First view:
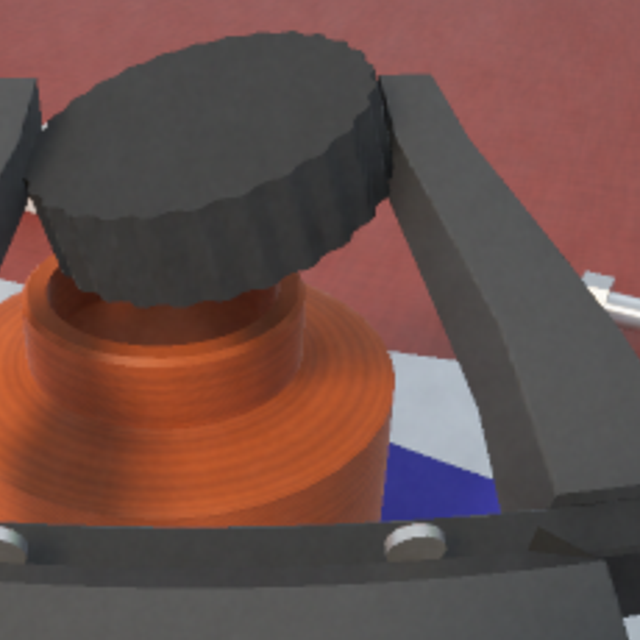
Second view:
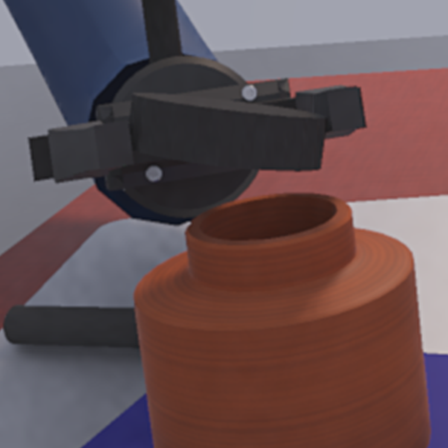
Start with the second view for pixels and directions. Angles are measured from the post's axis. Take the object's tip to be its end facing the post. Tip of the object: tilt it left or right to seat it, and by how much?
Right by 14°

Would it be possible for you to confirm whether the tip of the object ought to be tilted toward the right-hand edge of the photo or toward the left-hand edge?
It ought to be tilted toward the right-hand edge.

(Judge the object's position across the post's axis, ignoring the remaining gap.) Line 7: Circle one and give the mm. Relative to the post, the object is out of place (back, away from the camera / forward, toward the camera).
Back, away from the camera, 3.0 mm

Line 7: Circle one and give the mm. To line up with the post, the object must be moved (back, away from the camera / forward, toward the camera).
Forward, toward the camera, 3.0 mm

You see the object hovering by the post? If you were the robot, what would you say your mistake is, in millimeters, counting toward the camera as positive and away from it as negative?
-3.0 mm

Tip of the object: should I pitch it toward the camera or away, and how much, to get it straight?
Away, 9°

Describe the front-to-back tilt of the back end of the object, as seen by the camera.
Leaning away from the camera

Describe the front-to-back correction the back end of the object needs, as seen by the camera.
Leaning toward the camera

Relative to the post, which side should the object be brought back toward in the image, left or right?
Right
